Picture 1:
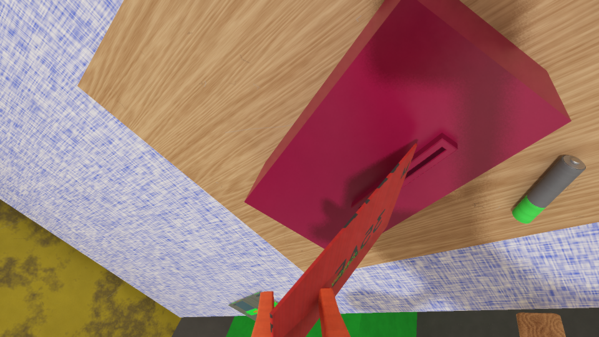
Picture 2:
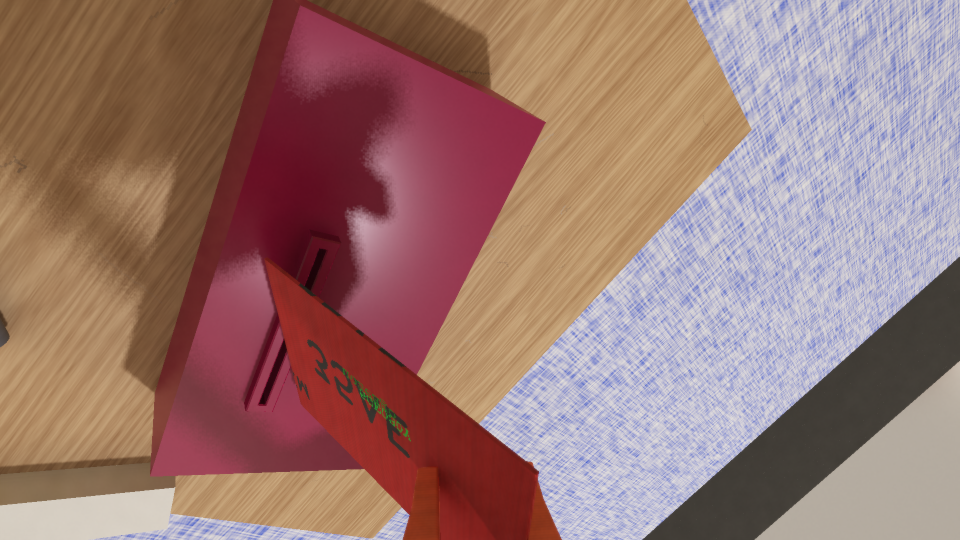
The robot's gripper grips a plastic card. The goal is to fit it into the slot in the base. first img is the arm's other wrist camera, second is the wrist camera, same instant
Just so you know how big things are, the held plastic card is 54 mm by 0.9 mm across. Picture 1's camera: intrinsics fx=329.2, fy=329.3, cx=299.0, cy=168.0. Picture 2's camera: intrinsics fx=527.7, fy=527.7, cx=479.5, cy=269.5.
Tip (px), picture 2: [285, 338]
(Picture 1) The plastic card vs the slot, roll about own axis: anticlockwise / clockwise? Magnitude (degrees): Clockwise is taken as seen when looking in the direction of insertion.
28° anticlockwise
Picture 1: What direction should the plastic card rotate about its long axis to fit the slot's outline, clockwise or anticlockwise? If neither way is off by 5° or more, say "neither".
Clockwise
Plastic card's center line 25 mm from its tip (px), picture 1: [372, 224]
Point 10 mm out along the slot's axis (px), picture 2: [296, 354]
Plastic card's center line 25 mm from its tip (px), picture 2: [337, 386]
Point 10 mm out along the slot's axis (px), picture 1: [394, 199]
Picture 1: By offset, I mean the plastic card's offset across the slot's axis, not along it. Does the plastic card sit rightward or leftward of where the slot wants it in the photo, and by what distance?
Rightward, 2 mm
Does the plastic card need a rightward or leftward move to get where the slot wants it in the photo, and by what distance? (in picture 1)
Leftward, 2 mm
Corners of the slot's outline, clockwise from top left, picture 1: [359, 207], [441, 148], [445, 150], [362, 209]
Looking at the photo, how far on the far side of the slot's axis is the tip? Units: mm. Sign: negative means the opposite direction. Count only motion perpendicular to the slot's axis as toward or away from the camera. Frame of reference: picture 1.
1
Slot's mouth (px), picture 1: [396, 182]
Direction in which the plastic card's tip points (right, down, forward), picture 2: [-0.73, -0.41, 0.55]
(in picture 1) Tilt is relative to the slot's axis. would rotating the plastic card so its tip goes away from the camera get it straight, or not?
no
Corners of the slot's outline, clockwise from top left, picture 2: [319, 250], [326, 251], [265, 404], [259, 403]
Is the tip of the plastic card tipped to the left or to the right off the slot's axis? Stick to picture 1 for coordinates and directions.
Right
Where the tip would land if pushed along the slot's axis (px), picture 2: [284, 331]
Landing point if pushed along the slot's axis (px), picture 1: [400, 185]
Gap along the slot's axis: 3 mm
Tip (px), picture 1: [399, 189]
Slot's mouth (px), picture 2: [290, 332]
